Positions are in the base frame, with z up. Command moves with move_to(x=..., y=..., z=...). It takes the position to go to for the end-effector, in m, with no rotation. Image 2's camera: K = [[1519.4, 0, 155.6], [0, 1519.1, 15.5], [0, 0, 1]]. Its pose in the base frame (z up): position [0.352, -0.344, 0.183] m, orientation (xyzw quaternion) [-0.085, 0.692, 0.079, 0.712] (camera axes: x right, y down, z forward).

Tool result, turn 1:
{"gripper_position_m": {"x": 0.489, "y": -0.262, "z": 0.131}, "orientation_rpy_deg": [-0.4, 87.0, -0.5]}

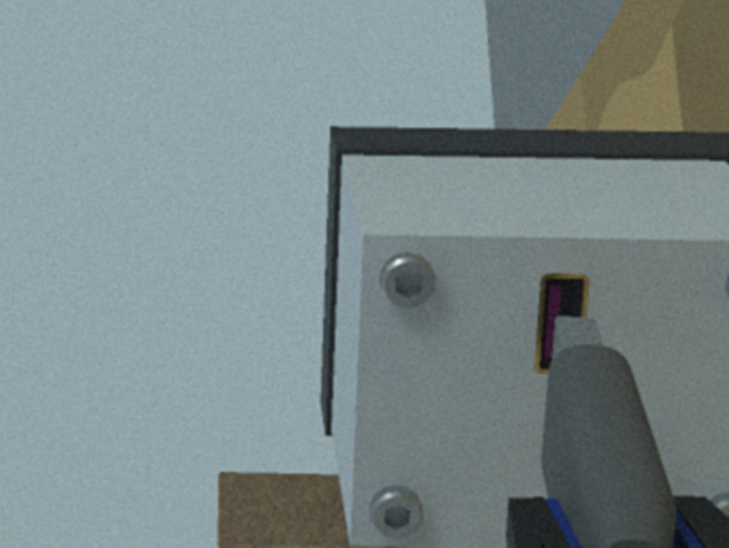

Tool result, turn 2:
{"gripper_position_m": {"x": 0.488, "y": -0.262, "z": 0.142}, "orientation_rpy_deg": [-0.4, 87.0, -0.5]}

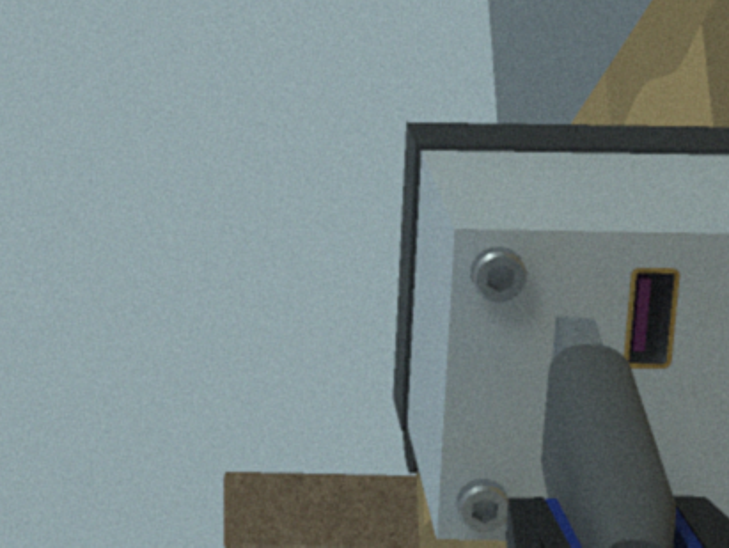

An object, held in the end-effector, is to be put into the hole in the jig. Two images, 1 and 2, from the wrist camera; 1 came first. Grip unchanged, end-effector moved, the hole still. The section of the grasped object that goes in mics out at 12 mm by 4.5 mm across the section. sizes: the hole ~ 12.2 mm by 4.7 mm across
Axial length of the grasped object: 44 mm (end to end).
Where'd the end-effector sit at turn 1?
{"x": 0.489, "y": -0.262, "z": 0.131}
